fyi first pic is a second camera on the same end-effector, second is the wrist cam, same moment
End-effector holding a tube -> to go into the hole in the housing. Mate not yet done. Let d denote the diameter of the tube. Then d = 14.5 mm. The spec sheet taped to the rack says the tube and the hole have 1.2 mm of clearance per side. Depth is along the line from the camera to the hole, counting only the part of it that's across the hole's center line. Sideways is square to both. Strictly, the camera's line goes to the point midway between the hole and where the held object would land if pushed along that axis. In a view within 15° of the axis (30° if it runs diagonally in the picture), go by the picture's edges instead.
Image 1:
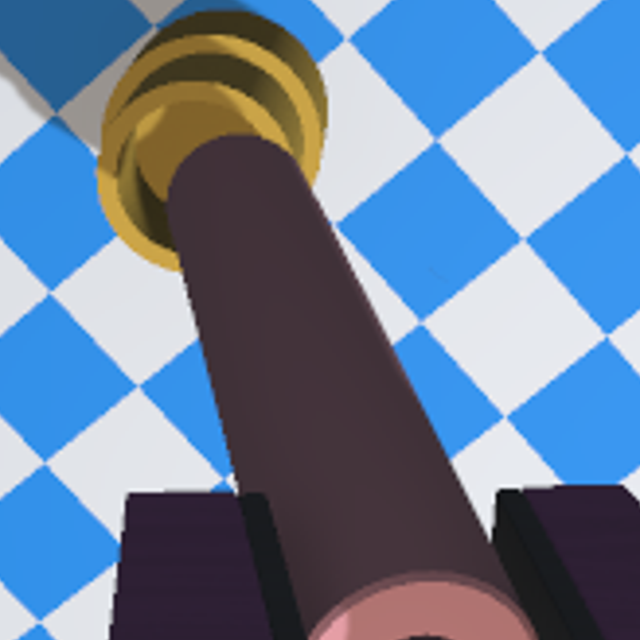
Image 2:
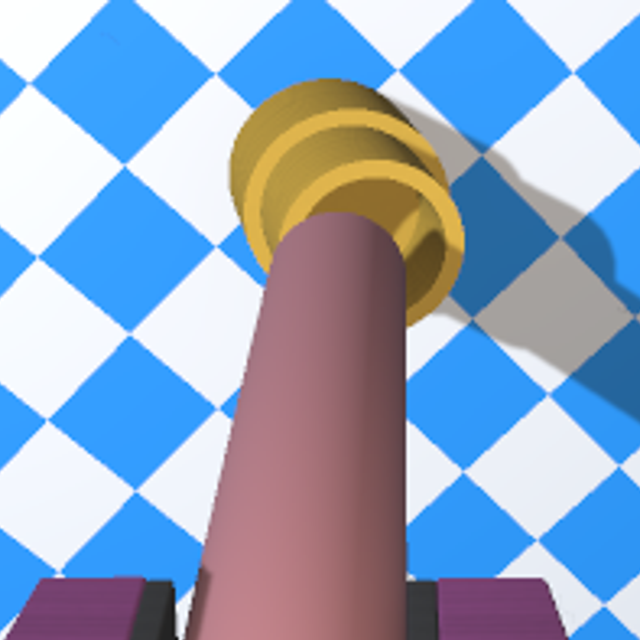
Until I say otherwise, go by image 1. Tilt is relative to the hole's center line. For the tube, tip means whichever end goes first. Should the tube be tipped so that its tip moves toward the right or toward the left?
Its tip should move toward the right.
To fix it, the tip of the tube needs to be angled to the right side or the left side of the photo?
It needs to be angled to the right side.
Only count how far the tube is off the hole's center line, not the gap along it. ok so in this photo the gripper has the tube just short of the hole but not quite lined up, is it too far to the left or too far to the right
too far to the right
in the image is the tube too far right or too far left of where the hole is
too far right
